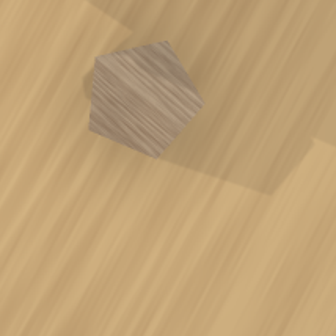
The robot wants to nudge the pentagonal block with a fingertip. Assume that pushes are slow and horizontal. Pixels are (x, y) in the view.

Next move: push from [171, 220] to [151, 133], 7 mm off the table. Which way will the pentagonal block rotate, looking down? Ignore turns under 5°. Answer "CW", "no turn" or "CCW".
no turn
